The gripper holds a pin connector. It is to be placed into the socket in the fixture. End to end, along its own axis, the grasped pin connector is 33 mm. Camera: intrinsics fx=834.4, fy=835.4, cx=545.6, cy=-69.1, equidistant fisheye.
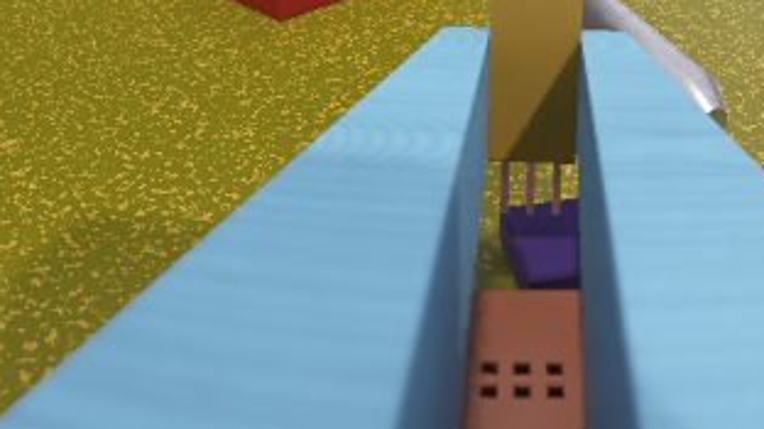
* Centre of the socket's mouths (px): (522, 379)
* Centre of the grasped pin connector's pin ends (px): (530, 207)
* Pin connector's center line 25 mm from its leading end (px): (535, 30)
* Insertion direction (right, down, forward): [-0.03, 0.96, 0.28]
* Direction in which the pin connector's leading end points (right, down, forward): [-0.03, 1.00, 0.09]
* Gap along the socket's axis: 0.6 mm
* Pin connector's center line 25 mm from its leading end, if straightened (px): (533, 42)
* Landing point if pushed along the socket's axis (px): (529, 210)

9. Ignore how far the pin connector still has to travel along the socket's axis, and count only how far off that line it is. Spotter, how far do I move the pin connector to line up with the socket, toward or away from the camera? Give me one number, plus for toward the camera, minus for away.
+32.0 mm

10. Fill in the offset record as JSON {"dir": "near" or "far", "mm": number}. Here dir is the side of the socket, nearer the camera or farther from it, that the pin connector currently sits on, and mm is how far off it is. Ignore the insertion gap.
{"dir": "far", "mm": 32.0}

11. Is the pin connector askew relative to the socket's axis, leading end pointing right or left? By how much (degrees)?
0°

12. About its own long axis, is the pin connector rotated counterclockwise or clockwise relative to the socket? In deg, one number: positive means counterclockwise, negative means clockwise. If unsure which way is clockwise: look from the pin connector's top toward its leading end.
-2

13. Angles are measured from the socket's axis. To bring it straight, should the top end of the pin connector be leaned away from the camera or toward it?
Lean it 11 degrees toward the camera.

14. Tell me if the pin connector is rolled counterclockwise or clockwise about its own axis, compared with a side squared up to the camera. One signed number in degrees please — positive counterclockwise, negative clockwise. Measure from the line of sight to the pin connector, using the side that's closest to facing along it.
0
